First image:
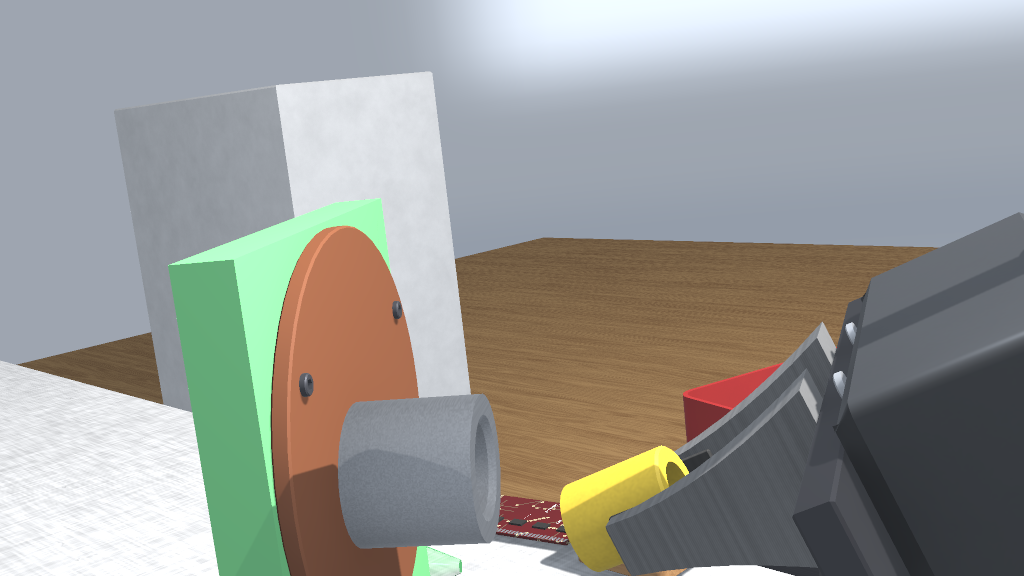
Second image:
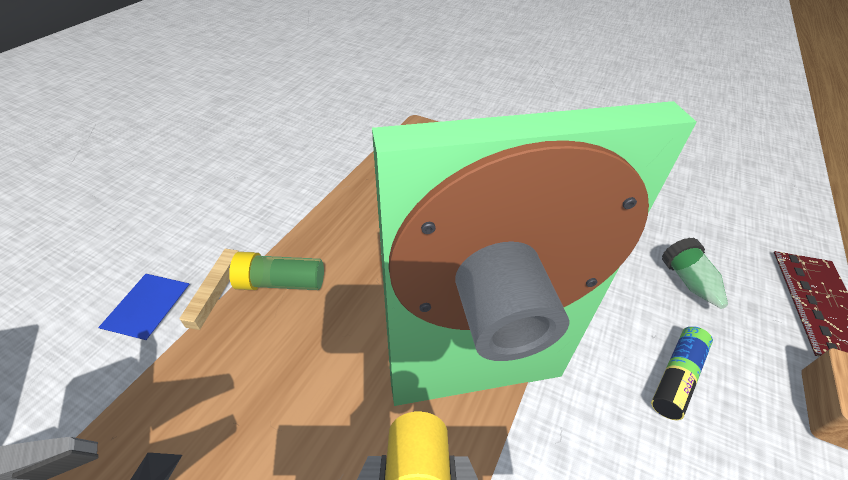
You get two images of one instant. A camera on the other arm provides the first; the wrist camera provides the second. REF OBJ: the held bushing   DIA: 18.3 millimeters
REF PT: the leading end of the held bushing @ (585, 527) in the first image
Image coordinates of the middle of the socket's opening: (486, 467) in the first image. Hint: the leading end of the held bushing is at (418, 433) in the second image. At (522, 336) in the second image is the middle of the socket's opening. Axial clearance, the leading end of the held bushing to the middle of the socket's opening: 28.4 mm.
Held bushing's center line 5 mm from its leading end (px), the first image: (606, 518)
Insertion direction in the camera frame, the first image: [-0.98, 0.08, 0.17]
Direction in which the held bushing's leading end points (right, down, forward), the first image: [-0.82, 0.42, 0.39]
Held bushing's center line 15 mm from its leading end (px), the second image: (417, 476)
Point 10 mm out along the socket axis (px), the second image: (532, 360)
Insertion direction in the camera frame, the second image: [-0.19, -0.72, 0.67]
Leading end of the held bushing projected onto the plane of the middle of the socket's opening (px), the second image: (403, 352)
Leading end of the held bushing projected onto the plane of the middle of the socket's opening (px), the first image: (447, 533)
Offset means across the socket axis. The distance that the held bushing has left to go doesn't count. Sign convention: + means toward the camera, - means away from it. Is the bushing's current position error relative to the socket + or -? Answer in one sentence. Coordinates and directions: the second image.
The error is +.
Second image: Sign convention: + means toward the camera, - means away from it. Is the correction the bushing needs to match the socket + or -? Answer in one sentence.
The correction is -.
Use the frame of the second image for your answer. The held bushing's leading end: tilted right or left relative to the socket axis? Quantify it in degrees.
Right, 5°
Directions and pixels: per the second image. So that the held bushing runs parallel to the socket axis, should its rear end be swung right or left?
Right
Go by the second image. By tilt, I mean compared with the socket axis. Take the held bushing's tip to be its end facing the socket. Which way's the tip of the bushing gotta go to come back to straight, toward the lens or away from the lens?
Toward
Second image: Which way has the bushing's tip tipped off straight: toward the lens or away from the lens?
Away from the lens, by 25°.
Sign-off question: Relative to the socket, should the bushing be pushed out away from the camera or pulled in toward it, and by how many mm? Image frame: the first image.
Out away from the camera, 42.6 mm
